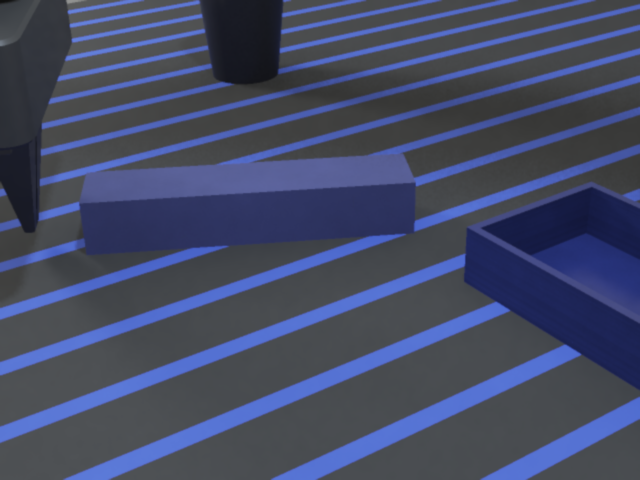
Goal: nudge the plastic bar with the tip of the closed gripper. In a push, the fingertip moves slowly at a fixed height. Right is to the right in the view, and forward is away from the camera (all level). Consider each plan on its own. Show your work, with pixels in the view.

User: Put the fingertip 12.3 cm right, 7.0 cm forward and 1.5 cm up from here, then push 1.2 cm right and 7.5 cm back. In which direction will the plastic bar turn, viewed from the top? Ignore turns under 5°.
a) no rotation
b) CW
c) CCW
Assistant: Center of mass: (249, 202)
Path: (286, 139) to (307, 199)
Looking along the push, its line passes 2.6 cm left of the center of mass.
Pushing on the left turns it clockwise.
Answer: b

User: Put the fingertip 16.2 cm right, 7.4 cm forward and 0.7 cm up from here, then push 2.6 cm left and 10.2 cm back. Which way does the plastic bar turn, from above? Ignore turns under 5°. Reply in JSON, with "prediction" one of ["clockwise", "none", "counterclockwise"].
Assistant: Center of mass: (249, 202)
Path: (358, 148) to (309, 237)
Looking along the push, its line passes 3.9 cm left of the center of mass.
Pushing on the left turns it clockwise.
Answer: {"prediction": "clockwise"}

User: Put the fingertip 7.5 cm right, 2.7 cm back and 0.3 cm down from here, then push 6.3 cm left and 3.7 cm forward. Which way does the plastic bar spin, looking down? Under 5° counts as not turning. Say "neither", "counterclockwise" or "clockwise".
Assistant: Center of mass: (249, 202)
Path: (178, 257) to (61, 223)
Looking along the push, its line passes 4.9 cm left of the center of mass.
Pushing on the left turns it clockwise.
Answer: clockwise
